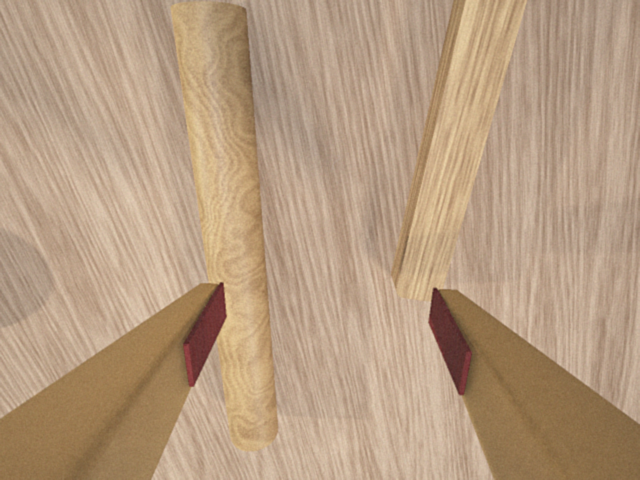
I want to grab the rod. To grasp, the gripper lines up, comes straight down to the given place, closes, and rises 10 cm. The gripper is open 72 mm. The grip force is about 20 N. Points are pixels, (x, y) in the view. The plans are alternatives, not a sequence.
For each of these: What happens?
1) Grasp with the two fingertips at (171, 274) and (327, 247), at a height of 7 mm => It's held firmly, and lifts cleanly.
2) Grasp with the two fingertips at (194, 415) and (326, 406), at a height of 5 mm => It's held firmly, and lifts cleanly.
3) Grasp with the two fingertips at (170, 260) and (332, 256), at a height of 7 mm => It's held firmly, and lifts cleanly.
